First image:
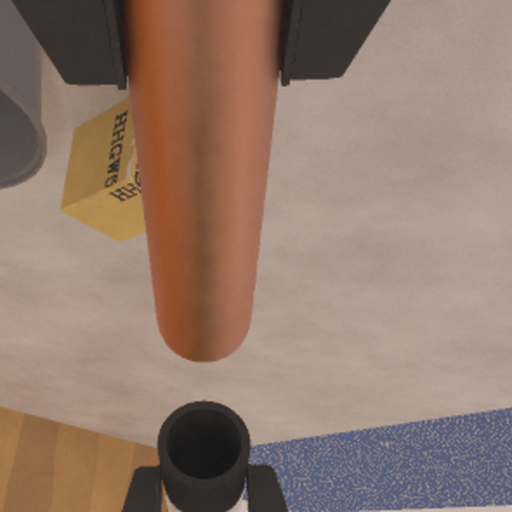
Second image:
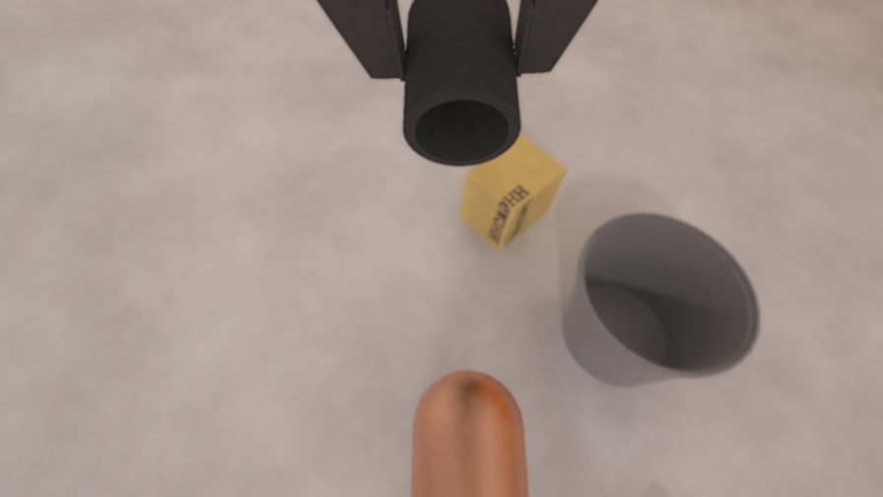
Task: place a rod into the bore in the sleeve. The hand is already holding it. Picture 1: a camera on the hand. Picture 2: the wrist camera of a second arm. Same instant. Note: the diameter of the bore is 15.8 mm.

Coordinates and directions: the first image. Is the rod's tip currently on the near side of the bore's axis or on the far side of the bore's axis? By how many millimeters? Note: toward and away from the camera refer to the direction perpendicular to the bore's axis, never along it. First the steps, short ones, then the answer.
The first image: tip at [203, 336], bore at [203, 443]
The second image: tip at [466, 371], bore at [461, 133]
Let g be the gap along the axis, d the offset away from the first image's camera, and s the offset to the right in the first image
s ≈ 0.1 mm
In the first image it looks 18.0 mm out along the axis: 0.33 g + 0.94 d = 18.0
In the second image it looks 33.2 mm out along the axis: 0.78 g + 0.63 d - 0.01 s = 33.2
Solving: g = 37.8 mm, d = 5.9 mm
Answer: 5.9 mm to the far side

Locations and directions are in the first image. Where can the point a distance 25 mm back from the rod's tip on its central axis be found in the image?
[203, 255]

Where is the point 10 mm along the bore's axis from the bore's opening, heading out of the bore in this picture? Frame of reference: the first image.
[203, 426]

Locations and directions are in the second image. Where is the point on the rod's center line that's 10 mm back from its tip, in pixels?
[468, 447]

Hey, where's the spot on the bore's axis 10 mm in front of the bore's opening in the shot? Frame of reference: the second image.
[463, 184]

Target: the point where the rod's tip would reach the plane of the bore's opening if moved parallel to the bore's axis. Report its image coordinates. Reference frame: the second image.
[461, 154]

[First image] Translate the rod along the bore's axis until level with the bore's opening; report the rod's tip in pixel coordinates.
[204, 417]

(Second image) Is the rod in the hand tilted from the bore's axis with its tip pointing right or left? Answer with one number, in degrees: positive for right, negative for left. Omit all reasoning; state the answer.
0
